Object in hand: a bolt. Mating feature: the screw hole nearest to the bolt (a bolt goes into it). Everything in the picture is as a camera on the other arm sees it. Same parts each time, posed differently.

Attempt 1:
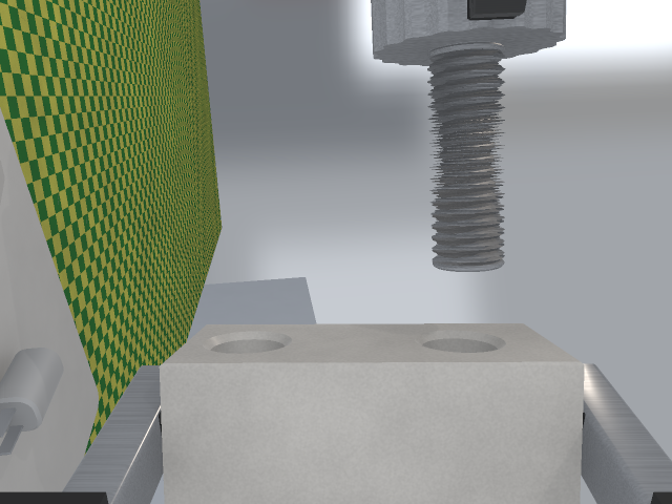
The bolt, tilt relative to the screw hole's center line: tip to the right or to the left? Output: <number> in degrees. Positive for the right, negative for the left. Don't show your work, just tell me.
+1
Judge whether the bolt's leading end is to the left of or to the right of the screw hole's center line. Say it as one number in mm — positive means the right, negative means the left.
+2
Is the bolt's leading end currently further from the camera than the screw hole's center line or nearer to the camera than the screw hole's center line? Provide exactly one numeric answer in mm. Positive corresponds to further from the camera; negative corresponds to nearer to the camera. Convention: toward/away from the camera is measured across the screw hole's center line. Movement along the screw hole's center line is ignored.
+1
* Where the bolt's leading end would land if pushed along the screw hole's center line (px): (466, 339)

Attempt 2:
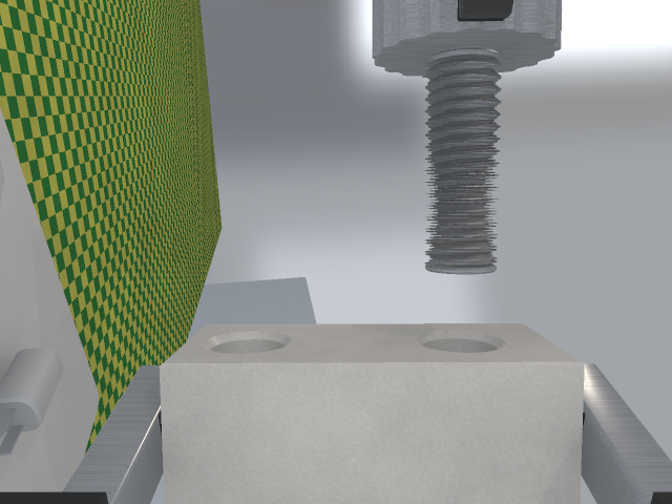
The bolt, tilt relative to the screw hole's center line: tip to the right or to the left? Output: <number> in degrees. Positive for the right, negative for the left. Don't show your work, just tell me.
0
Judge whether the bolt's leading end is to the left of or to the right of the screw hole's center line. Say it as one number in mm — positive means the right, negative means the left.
0
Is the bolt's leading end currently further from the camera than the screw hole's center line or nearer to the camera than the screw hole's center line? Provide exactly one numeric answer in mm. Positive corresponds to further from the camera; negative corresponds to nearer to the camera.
0
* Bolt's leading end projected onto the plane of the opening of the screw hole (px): (459, 340)

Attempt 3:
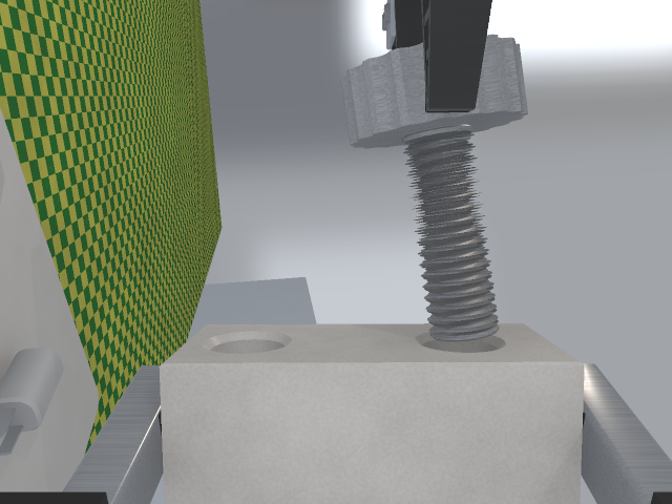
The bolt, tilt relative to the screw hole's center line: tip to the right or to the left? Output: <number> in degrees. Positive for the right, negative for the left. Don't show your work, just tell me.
+8
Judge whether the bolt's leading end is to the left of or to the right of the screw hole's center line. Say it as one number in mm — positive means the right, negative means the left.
+1
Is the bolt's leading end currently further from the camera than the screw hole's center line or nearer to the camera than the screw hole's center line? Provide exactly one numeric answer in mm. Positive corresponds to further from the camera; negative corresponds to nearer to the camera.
+3
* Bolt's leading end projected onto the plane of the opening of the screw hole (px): (464, 337)

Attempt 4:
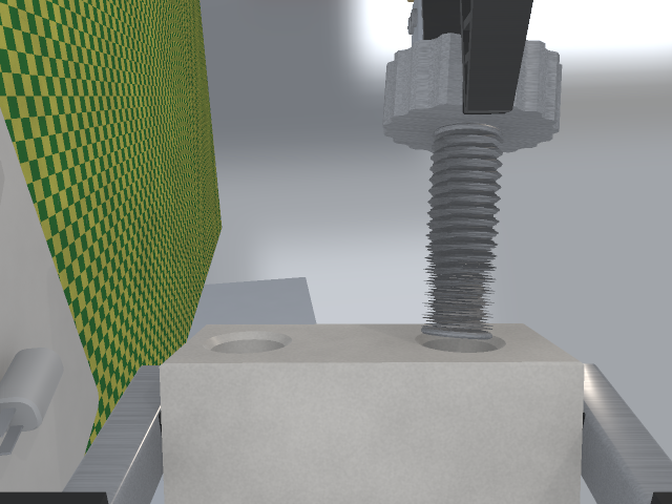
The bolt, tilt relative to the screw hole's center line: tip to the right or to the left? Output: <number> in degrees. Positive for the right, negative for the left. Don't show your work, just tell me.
-2
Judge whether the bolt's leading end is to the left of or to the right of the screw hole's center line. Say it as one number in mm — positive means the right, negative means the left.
-1
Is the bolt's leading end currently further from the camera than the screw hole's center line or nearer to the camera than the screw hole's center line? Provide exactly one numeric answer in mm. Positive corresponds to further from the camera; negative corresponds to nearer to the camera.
-2
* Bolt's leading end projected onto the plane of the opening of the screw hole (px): (456, 342)

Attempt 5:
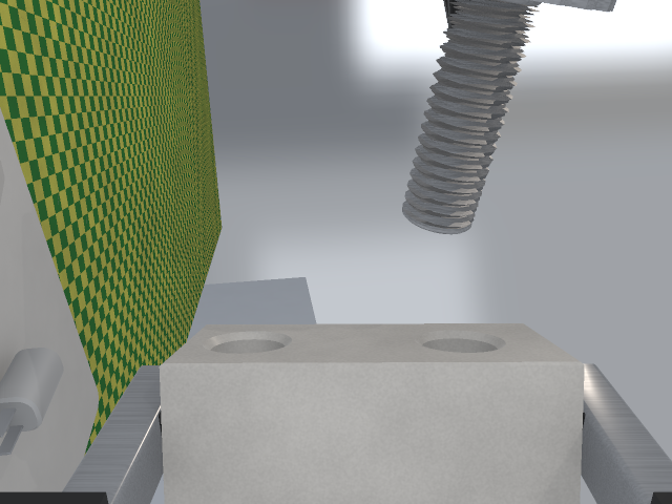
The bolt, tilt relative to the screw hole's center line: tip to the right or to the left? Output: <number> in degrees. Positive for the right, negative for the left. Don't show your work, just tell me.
-14
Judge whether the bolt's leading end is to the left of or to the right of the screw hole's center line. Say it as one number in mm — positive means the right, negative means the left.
-7
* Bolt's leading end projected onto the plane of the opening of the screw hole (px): (435, 340)

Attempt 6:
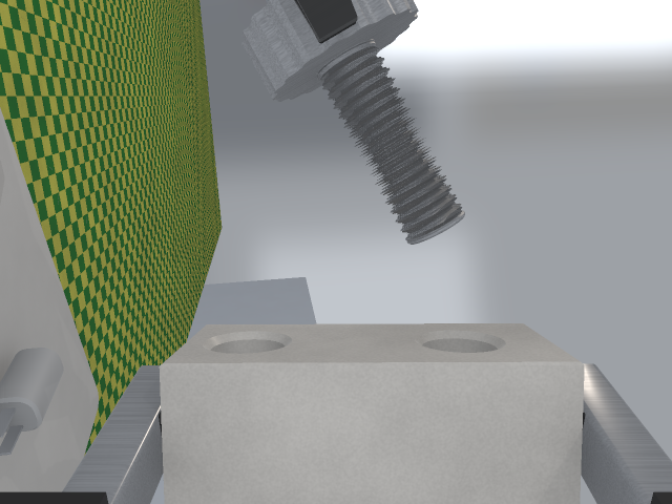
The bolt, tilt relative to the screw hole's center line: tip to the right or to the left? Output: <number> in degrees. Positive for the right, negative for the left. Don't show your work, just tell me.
+28
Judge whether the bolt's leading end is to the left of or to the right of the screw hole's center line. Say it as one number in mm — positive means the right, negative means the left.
-7
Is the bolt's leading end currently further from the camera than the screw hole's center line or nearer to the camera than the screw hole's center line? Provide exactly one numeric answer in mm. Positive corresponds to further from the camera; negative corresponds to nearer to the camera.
+14
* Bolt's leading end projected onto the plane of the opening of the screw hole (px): (436, 328)

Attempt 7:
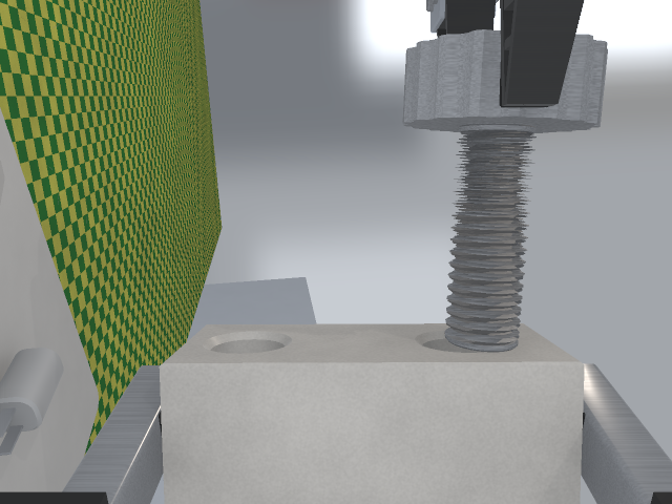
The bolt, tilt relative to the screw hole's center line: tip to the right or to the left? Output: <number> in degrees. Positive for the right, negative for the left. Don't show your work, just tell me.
-3
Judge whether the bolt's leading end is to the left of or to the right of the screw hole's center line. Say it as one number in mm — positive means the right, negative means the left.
+6
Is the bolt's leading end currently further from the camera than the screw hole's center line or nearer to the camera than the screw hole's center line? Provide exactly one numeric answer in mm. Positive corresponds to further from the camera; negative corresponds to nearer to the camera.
-3
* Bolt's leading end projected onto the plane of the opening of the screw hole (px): (480, 344)

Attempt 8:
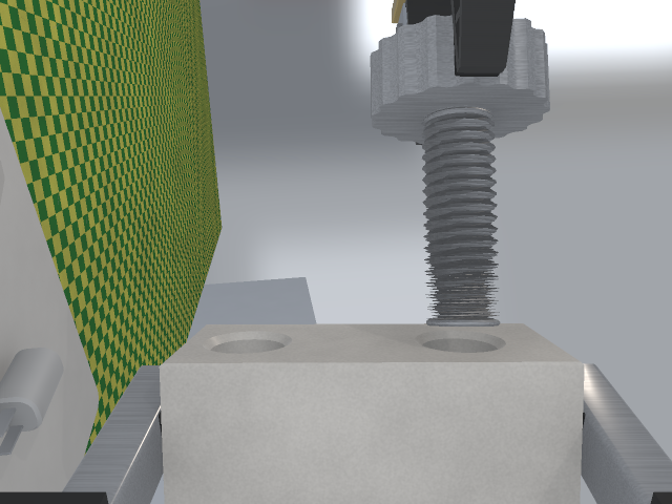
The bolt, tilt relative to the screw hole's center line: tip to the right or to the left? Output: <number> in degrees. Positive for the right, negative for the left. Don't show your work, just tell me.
+2
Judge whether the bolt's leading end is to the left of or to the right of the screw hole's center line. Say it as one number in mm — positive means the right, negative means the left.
+1
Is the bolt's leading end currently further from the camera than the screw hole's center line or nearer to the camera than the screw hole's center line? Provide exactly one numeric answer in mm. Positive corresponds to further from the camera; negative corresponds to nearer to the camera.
-6
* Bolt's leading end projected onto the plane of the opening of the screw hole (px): (462, 345)
